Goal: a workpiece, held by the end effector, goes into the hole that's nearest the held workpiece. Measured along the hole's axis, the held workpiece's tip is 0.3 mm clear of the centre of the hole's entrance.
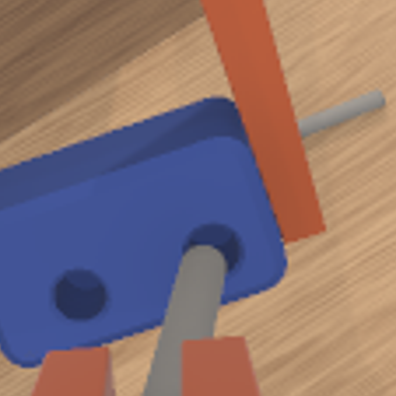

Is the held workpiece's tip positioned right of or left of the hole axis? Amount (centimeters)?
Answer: 0.1 cm left
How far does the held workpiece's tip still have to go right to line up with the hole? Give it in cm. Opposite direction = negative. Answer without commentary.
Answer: +0.1
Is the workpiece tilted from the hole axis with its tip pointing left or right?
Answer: Right
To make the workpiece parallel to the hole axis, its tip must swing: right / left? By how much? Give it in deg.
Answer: 5 deg left
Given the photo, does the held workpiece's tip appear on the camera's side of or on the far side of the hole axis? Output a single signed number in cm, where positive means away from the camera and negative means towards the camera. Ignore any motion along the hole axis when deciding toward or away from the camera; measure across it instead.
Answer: +0.1
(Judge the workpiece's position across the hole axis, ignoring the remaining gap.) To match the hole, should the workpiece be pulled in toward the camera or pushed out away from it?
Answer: Pulled in
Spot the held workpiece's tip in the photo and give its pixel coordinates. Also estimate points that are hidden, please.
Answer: [203, 264]
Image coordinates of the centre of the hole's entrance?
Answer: [213, 253]
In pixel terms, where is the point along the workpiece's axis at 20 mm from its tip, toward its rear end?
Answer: [189, 323]
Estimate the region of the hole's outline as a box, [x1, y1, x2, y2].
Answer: [187, 228, 239, 278]
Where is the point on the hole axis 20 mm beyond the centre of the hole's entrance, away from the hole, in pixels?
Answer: [217, 308]
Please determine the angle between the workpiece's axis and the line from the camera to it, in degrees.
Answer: 19
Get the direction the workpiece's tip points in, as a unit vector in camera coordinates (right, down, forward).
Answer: [0.08, -0.31, 0.95]
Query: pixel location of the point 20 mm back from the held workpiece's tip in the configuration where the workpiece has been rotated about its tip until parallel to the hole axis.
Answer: [206, 321]
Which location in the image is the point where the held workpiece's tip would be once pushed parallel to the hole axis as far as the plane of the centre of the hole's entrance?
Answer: [203, 264]
